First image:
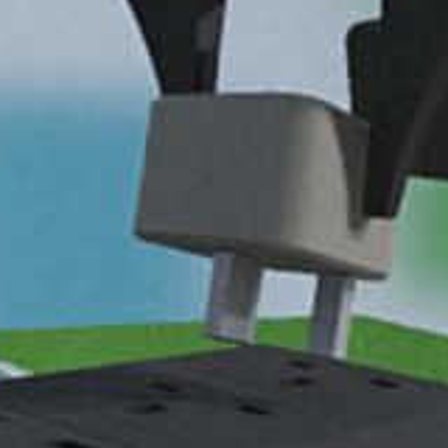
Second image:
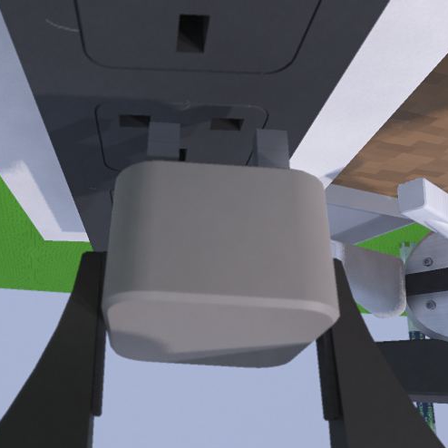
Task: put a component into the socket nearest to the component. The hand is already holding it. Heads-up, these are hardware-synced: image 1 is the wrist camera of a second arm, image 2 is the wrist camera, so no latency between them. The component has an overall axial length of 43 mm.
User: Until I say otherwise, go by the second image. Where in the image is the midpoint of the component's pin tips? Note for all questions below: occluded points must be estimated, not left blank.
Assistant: (210, 160)
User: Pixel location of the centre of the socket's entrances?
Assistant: (178, 143)
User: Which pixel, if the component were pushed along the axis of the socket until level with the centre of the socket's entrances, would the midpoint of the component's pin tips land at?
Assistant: (210, 117)
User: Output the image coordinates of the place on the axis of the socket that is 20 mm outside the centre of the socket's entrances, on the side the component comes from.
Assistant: (177, 215)
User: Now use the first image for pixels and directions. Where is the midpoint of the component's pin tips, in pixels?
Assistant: (248, 345)
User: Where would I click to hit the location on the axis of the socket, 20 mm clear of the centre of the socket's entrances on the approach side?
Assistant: (180, 295)
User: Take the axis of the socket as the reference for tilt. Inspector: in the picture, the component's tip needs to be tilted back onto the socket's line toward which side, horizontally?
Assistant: Right
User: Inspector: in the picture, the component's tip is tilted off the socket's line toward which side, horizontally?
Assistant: Left
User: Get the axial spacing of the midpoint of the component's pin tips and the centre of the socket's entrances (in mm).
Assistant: 11.0 mm
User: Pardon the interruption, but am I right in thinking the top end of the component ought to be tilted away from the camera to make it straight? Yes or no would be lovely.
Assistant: No
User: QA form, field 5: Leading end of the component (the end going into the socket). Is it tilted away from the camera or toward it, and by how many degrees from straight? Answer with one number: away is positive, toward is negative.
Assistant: -10°
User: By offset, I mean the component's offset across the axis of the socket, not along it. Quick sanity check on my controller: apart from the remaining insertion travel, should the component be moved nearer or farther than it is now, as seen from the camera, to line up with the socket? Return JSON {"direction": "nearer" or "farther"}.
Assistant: {"direction": "nearer"}
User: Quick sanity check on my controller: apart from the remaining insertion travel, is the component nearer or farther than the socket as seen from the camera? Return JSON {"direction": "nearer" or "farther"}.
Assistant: {"direction": "farther"}
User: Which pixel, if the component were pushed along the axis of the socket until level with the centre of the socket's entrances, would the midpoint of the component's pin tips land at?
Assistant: (243, 403)
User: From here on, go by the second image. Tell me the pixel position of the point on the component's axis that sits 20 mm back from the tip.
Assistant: (210, 236)
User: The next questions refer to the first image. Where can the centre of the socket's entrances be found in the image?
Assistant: (173, 404)
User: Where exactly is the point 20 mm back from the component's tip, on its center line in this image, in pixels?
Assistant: (264, 238)
